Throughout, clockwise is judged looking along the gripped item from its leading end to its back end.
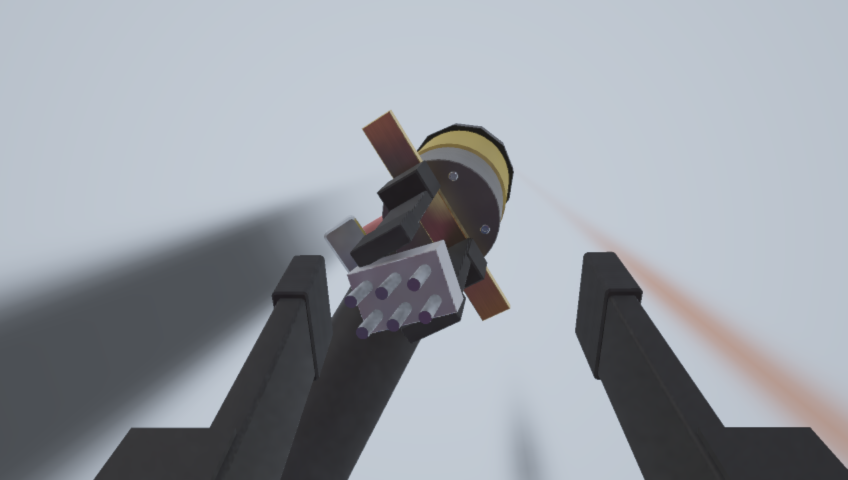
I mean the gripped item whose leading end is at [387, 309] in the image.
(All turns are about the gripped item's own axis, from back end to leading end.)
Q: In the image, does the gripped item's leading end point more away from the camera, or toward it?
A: toward
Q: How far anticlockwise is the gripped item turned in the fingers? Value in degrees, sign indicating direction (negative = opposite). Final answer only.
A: -11.7
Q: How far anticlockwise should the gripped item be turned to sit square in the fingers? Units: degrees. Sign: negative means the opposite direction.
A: 11.7
